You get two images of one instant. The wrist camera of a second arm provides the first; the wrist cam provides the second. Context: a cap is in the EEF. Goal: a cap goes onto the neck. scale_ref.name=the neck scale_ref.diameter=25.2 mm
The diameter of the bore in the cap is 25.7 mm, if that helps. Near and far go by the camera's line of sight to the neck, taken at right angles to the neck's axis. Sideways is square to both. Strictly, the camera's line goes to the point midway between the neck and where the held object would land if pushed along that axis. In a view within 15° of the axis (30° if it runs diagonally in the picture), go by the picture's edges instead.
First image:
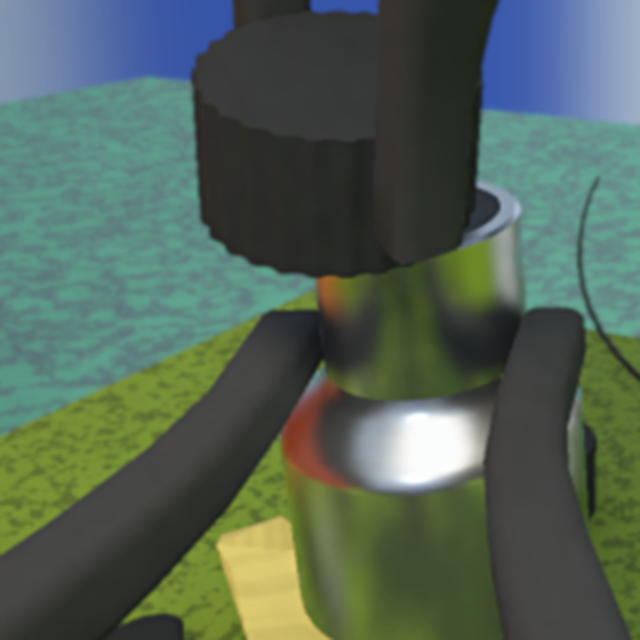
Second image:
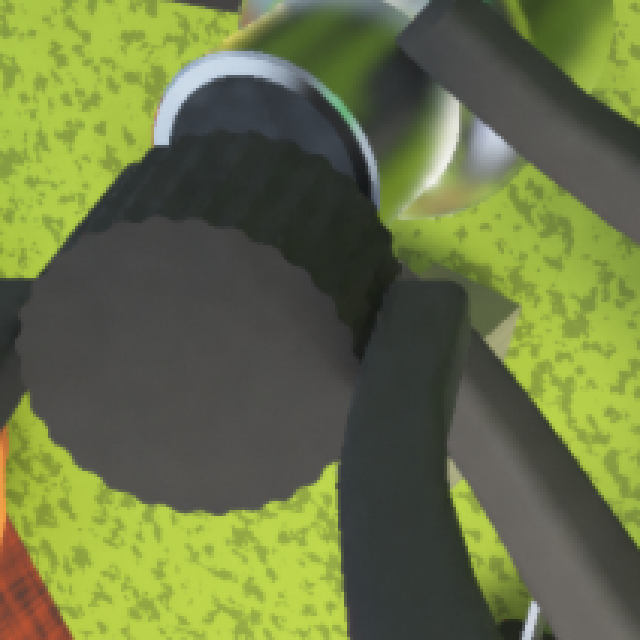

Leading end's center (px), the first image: x=342, y=199
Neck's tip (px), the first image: x=415, y=212
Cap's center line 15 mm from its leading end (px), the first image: x=342, y=86
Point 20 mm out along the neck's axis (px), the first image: x=400, y=54
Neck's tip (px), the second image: x=261, y=172
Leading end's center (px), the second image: x=246, y=271
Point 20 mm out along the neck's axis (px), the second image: x=140, y=273
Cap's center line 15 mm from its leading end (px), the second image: x=196, y=358
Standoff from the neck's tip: 4 mm
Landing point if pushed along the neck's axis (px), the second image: x=267, y=251
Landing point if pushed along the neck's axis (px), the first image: x=345, y=231
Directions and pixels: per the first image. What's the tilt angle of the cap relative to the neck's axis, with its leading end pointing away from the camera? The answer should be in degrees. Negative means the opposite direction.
14
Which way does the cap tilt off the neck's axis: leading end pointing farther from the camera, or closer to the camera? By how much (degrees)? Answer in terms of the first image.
Farther, 14°
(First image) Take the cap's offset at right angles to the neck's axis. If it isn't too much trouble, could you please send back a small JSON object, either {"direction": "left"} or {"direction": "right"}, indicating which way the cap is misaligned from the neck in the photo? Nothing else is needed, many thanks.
{"direction": "left"}
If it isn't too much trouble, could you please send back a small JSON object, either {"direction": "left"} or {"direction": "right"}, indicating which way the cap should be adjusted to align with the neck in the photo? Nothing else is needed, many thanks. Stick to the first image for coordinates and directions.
{"direction": "right"}
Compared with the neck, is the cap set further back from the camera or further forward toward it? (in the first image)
Further forward
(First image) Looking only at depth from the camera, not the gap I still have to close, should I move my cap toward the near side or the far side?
Toward the far side.
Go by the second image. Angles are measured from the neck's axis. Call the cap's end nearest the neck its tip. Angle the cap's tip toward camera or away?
toward
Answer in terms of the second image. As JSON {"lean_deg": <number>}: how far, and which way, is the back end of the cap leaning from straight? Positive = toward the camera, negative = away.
{"lean_deg": 11}
